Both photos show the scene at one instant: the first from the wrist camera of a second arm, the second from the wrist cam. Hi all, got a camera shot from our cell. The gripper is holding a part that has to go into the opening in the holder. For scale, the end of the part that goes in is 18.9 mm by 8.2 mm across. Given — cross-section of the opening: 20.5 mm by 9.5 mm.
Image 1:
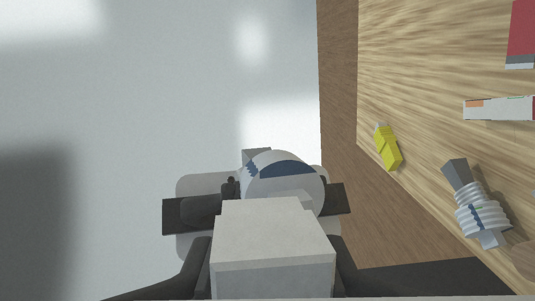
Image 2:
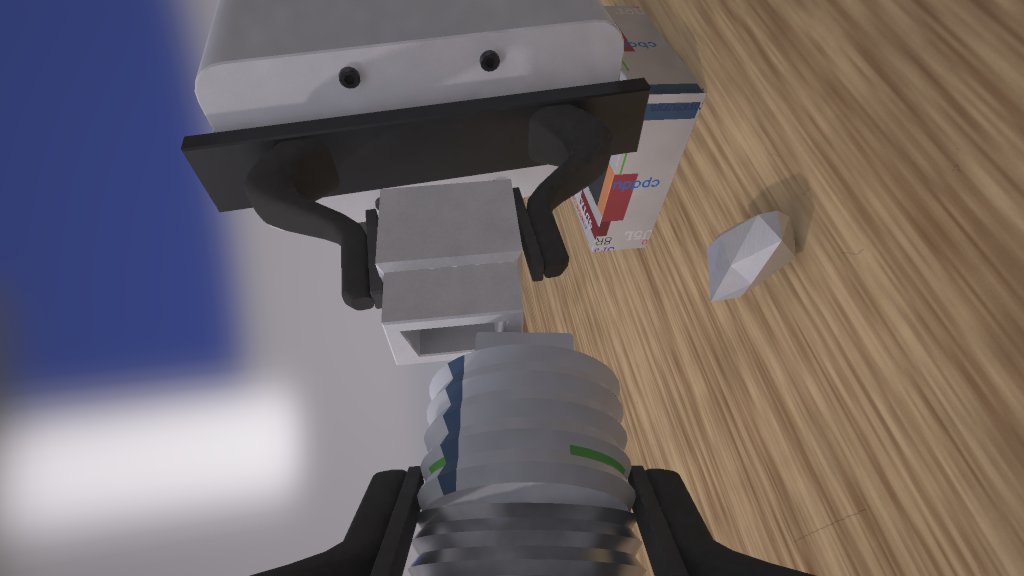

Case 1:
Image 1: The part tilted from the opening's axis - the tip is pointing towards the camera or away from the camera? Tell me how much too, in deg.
0.0°
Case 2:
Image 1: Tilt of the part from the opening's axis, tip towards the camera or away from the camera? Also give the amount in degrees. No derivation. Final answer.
0.0°
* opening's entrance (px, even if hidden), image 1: (260, 217)
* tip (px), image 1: (294, 211)
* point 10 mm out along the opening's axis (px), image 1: (258, 205)
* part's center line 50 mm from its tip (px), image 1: (266, 172)
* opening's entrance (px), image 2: (456, 340)
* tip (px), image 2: (523, 343)
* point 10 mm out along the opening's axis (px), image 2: (459, 384)
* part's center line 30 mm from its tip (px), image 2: (526, 494)
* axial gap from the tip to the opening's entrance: 2 mm
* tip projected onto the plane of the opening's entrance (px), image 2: (522, 335)
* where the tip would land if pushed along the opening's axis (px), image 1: (295, 214)
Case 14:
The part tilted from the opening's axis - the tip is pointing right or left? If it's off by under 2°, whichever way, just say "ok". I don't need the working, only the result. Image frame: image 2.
right
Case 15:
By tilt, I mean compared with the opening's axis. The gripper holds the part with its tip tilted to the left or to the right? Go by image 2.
The tip is tilted to the right.
